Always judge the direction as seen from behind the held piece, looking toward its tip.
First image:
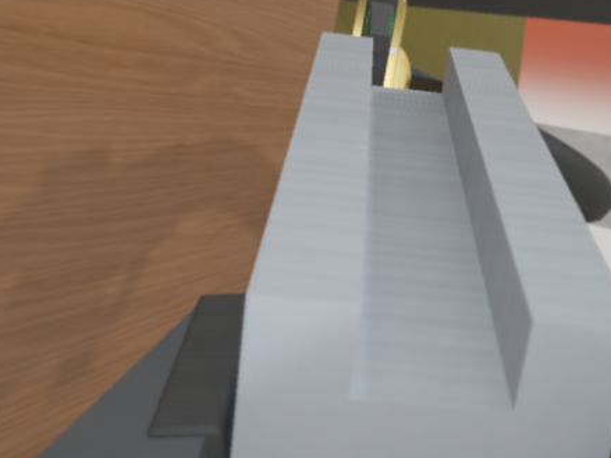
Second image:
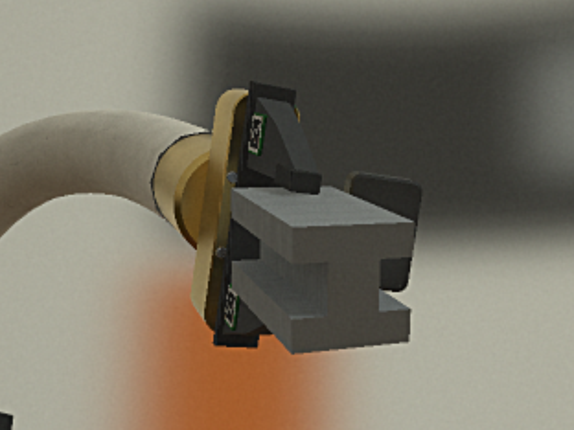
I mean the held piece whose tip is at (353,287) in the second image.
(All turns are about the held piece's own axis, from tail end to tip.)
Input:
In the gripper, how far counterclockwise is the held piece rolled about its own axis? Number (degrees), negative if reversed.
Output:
-9
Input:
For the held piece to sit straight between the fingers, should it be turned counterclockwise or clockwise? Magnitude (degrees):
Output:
counterclockwise, 9°
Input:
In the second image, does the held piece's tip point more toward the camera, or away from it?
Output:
toward
